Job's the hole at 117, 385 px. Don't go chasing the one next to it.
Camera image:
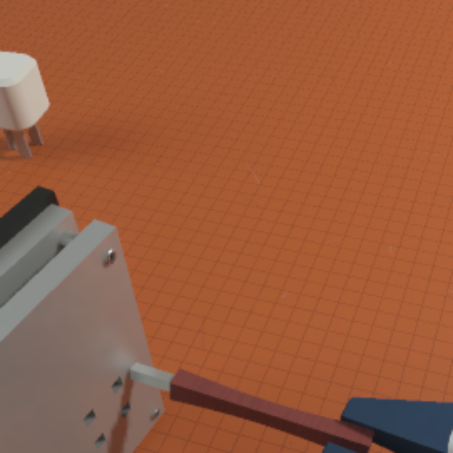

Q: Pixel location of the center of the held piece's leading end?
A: (132, 370)
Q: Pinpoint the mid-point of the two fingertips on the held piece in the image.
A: (334, 433)
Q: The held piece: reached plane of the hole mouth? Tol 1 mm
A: yes
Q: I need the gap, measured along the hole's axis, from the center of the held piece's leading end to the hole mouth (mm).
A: 0.4 mm
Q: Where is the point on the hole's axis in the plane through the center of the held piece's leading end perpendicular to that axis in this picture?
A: (118, 386)
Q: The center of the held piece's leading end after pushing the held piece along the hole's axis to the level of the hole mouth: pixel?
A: (131, 370)
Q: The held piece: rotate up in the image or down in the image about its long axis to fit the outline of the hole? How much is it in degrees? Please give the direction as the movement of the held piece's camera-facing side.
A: Hard to tell from this view: probably between 19° up and 41° down. A closer look or another angle would help.
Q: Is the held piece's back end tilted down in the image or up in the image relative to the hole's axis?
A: up
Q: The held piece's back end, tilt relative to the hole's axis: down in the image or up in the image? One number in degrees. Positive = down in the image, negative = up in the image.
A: -6
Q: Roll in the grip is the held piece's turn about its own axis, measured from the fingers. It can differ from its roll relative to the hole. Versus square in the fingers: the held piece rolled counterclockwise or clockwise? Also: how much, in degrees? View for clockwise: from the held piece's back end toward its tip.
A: Hard to tell from this view: probably between 54° clockwise and 6° counterclockwise. A closer look or another angle would help.
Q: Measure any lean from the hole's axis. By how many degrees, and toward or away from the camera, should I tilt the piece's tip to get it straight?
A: 5 degrees, away from the camera.
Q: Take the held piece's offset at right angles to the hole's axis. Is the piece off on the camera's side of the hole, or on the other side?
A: the other side
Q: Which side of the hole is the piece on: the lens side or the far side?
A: the far side
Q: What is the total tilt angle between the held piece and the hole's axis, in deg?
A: 8°
